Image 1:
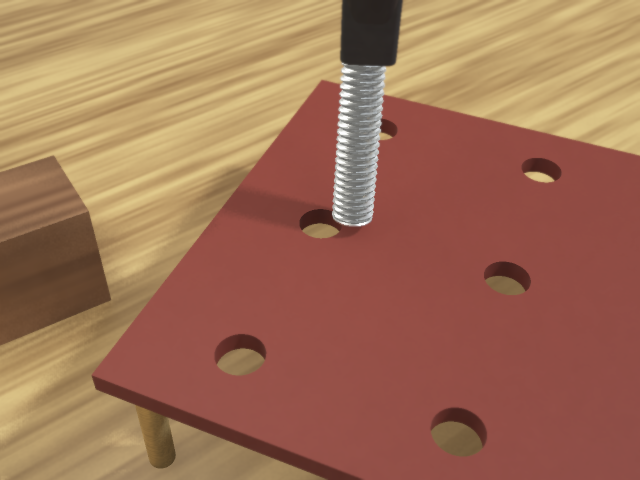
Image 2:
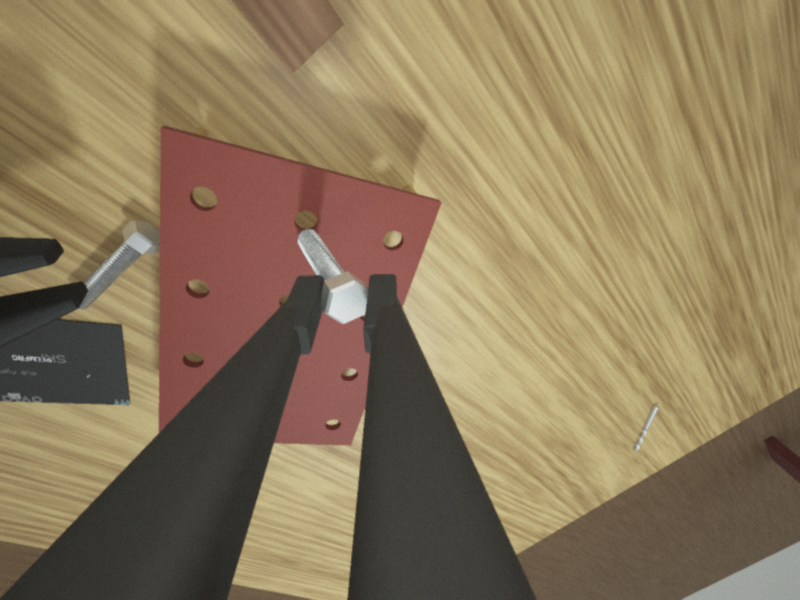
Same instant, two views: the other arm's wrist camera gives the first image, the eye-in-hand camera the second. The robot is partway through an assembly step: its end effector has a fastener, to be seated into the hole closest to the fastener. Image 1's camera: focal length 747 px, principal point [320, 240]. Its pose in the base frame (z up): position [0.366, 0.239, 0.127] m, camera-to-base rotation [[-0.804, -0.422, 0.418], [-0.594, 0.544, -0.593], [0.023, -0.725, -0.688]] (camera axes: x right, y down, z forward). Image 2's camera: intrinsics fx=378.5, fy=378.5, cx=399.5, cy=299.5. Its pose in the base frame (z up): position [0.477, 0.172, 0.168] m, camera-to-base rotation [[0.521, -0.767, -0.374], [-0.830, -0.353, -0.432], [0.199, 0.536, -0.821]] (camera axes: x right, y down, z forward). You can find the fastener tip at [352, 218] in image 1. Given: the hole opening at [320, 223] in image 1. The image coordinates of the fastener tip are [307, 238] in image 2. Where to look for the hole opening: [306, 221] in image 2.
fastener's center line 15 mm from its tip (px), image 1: [357, 145]
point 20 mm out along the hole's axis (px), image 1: [323, 139]
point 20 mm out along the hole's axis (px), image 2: [305, 243]
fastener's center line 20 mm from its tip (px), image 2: [322, 261]
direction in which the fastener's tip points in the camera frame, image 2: [-0.42, -0.50, 0.76]
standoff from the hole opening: 2.0 mm
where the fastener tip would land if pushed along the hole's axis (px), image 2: [308, 236]
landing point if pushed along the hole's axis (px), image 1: [351, 225]
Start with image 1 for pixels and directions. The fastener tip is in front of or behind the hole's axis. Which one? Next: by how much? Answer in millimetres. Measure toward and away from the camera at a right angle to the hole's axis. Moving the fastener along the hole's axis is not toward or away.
0.2 mm in front
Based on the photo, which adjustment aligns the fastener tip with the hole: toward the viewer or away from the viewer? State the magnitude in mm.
0.2 mm away
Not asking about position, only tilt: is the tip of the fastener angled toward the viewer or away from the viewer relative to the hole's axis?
toward
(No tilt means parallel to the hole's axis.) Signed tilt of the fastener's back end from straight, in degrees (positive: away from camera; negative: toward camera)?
+14°
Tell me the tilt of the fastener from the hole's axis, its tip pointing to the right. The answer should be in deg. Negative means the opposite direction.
-1
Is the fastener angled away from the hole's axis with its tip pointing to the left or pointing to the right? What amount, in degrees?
1° left
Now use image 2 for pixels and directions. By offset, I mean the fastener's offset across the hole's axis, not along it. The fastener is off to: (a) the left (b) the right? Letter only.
b
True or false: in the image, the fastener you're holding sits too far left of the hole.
False
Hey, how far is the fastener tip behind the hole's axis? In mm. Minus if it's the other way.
6.0
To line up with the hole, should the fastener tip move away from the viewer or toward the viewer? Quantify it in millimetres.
6.0 mm toward
